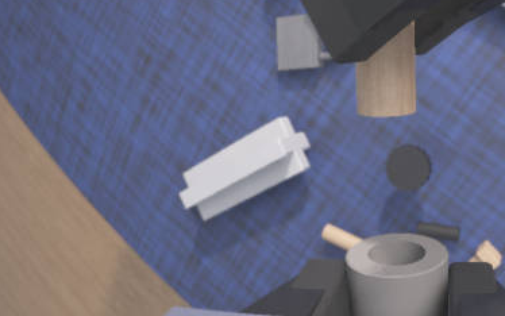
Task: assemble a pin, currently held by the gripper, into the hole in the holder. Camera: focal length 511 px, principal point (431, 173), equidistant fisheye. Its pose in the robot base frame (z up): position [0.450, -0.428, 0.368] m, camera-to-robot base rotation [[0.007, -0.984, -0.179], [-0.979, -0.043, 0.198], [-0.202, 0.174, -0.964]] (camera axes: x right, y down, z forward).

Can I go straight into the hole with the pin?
No. Move the pin 1 mm right and 4 mm closer to the camera. Then push it straight in.
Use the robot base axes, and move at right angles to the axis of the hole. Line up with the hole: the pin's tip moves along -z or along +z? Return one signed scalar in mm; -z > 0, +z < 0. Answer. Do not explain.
-4
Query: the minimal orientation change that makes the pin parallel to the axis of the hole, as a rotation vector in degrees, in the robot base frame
[0, 0, 0]
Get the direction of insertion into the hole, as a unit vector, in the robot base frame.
[-0.99, 0.00, -0.11]
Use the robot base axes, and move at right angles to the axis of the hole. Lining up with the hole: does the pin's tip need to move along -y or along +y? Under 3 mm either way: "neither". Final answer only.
neither
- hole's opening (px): (396, 252)
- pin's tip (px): (386, 111)
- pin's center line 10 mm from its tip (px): (385, 61)
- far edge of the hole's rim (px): (396, 240)
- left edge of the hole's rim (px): (367, 253)
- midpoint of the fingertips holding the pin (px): (365, 24)
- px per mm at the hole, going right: 4.8
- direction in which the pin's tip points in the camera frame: [0.01, 0.96, 0.28]
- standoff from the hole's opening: 29 mm
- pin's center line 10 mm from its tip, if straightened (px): (385, 61)
